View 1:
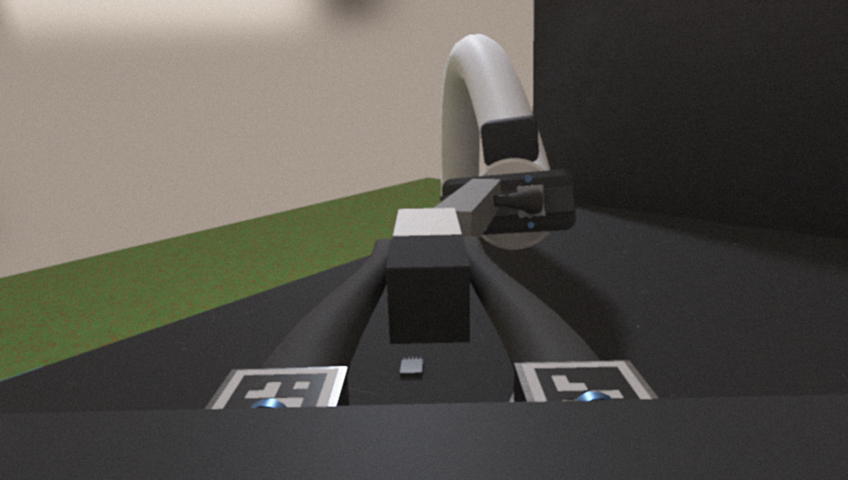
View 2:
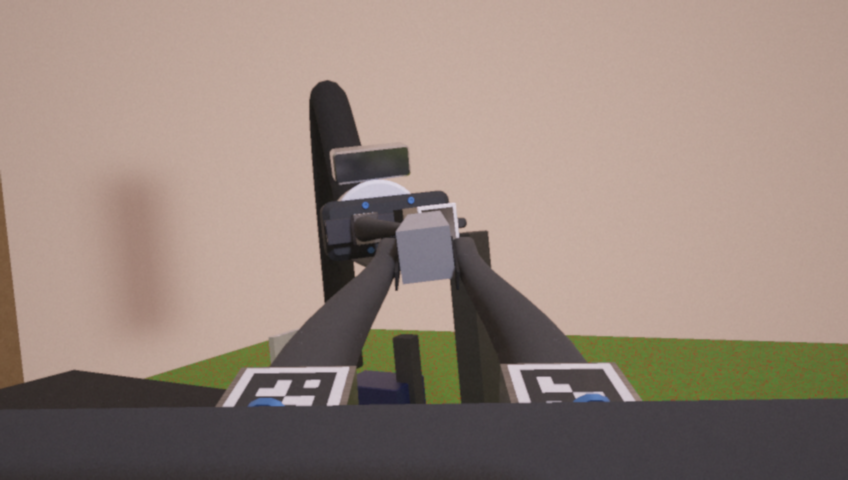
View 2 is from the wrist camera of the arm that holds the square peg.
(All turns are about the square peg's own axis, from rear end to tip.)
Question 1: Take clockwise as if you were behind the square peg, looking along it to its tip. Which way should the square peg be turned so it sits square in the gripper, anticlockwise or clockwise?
clockwise
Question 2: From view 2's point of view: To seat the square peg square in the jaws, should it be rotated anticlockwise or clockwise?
clockwise
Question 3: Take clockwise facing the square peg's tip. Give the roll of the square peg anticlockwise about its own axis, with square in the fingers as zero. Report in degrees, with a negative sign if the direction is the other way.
-6
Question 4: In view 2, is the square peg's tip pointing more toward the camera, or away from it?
away
